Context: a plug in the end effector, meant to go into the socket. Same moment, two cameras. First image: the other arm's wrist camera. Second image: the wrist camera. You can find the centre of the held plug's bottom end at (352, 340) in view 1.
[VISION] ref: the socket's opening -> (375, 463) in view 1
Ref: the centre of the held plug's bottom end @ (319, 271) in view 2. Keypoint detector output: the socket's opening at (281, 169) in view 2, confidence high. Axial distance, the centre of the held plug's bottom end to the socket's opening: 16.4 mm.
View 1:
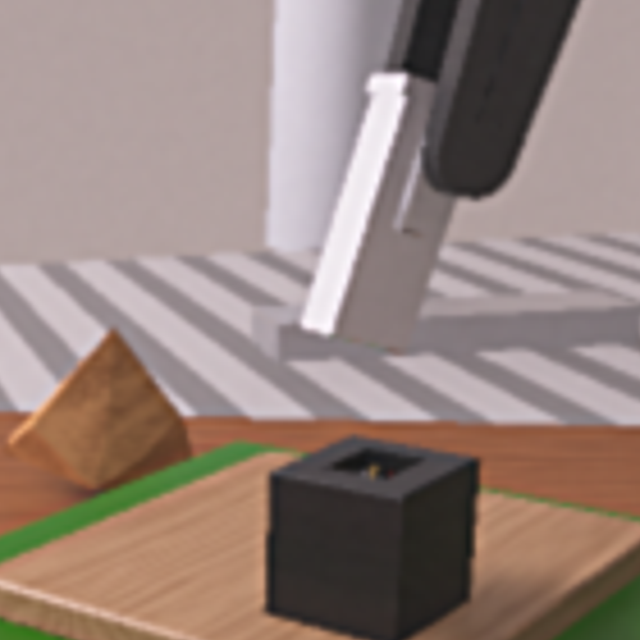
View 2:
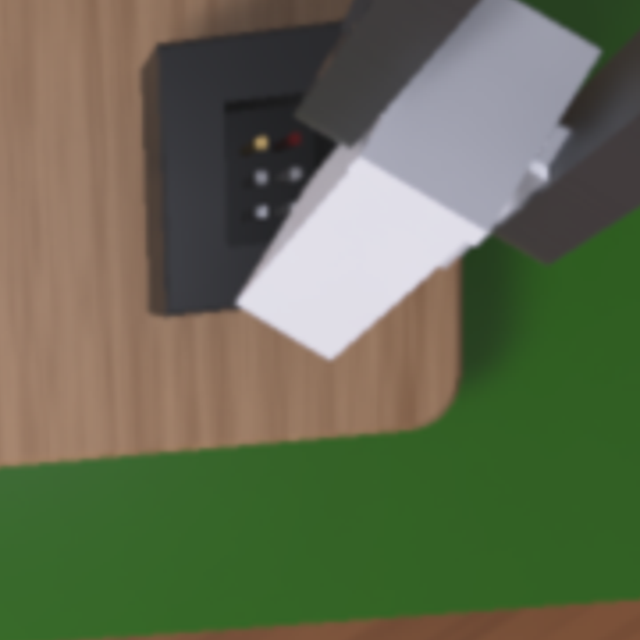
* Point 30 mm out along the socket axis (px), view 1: (388, 213)

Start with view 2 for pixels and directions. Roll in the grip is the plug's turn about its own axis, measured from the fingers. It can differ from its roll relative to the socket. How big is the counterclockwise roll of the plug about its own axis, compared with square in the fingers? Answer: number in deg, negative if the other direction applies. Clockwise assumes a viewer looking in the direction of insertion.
0
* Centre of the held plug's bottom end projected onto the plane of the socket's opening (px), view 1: (346, 478)
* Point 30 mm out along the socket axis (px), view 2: (349, 140)
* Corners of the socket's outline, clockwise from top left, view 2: (223, 102), (337, 88), (338, 235), (226, 247)
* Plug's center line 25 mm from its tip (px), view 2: (452, 132)
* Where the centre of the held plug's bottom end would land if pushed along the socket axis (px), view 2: (286, 273)
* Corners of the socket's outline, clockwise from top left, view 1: (323, 467), (366, 447), (427, 459), (385, 479)

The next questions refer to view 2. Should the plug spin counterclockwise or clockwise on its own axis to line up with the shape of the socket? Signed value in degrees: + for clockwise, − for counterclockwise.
-36

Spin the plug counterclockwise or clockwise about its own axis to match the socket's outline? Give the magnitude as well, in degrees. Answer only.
Counterclockwise, 36°

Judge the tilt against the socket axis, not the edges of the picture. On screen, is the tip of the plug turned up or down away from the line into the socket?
down

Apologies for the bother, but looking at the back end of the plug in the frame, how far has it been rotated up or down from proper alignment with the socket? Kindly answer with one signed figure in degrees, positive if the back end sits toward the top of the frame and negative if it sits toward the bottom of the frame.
+17°

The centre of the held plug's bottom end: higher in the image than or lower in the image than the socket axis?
Lower

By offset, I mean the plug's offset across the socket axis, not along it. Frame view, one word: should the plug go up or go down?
up

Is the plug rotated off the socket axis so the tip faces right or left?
Left
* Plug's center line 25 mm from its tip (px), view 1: (422, 123)

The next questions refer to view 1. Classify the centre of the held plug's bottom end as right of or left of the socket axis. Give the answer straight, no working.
Left
